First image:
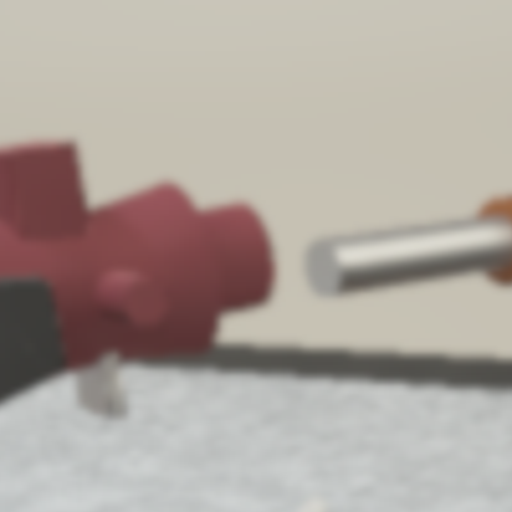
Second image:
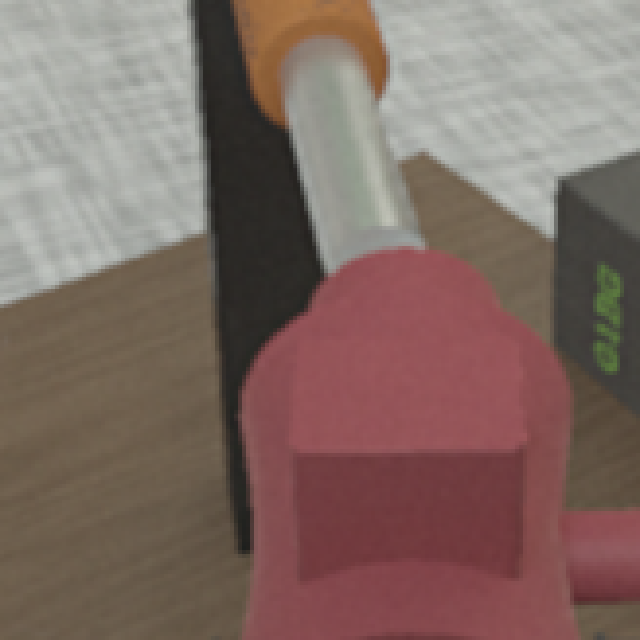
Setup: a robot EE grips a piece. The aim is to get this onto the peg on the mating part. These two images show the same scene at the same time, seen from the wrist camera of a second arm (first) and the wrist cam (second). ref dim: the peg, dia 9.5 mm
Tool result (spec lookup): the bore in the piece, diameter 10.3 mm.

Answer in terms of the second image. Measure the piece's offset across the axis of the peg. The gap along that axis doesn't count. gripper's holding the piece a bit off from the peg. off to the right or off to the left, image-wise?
to the right

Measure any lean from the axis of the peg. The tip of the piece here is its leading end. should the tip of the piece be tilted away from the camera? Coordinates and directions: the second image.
yes

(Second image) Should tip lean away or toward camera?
away

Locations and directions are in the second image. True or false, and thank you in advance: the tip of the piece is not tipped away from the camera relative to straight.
True

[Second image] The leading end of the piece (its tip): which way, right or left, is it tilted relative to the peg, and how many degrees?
Right, 10°

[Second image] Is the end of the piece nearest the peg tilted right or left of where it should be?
right

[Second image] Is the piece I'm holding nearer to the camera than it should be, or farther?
It's nearer than it should be.
